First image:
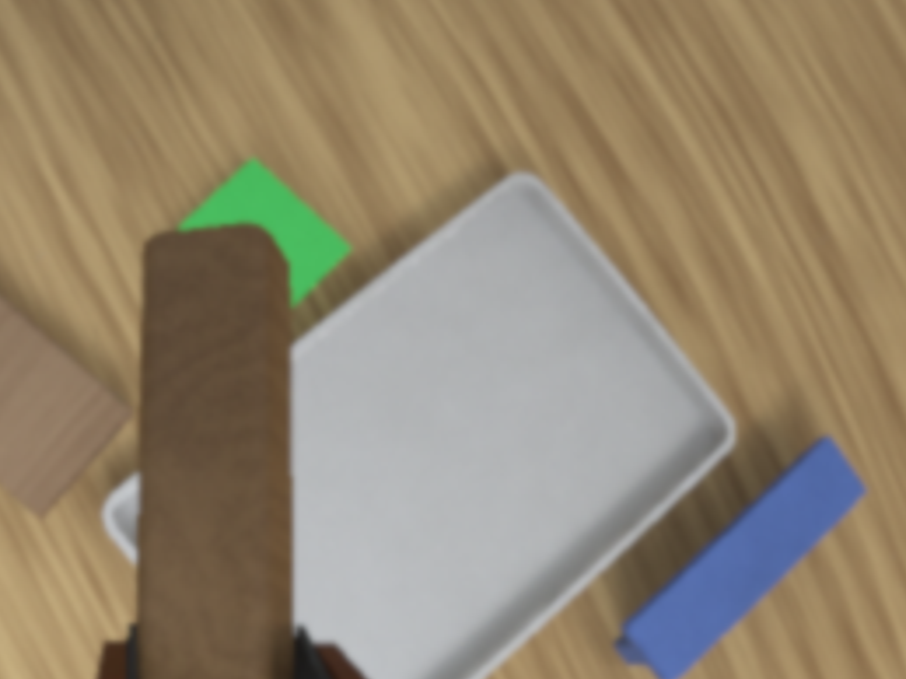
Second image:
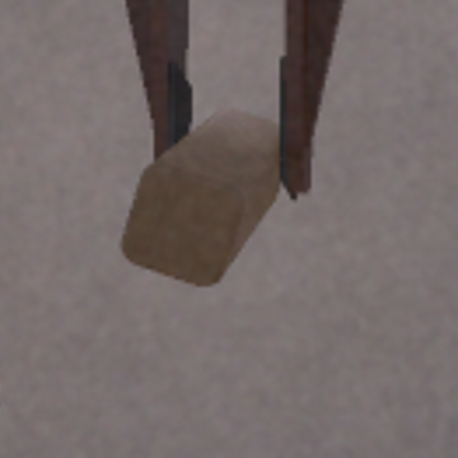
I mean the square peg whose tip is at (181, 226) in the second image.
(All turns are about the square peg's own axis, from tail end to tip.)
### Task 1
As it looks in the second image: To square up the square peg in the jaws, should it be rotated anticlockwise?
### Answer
yes
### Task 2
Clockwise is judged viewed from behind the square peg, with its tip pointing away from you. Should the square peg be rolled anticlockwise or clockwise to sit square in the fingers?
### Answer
clockwise
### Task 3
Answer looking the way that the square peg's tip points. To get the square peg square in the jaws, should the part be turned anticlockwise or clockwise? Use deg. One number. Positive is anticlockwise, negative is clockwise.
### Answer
-20
